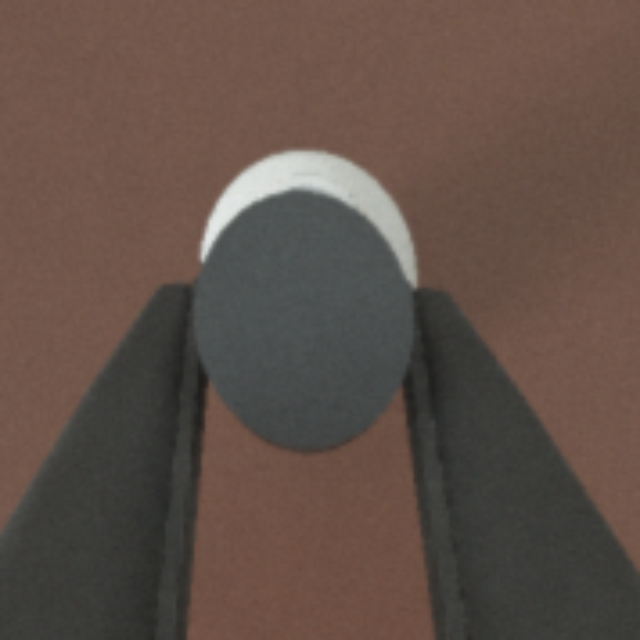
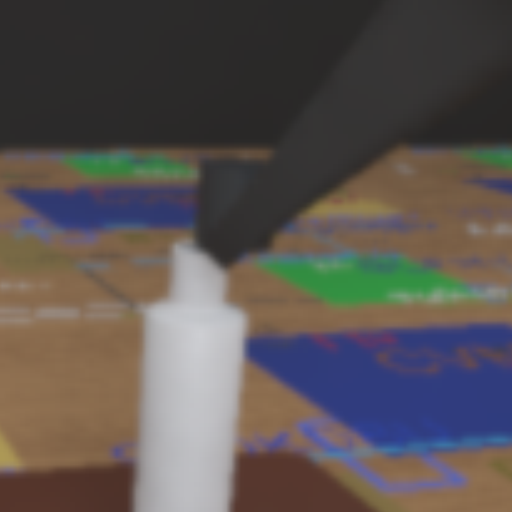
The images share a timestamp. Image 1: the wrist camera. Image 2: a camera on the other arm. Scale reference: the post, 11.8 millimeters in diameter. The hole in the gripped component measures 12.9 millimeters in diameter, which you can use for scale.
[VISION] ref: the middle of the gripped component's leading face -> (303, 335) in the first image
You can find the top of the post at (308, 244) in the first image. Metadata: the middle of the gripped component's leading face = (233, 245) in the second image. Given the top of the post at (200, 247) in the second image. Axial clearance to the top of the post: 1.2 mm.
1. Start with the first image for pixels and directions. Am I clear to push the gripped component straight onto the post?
No. Move the gripped component 0.8 mm to the right and 7.1 mm toward the top of the picture. Then slide it straight on.
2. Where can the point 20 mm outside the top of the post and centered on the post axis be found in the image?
(308, 202)
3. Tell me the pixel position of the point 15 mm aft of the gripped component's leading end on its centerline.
(302, 314)
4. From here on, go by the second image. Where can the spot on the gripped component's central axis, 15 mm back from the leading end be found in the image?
(239, 172)
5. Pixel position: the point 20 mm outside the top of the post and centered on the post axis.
(208, 150)
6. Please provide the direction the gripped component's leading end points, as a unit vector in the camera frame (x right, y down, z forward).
[-0.04, 0.92, 0.39]
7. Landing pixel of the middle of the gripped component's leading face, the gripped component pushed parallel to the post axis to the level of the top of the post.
(232, 251)
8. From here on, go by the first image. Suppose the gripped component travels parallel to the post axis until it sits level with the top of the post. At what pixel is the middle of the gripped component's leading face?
(303, 336)
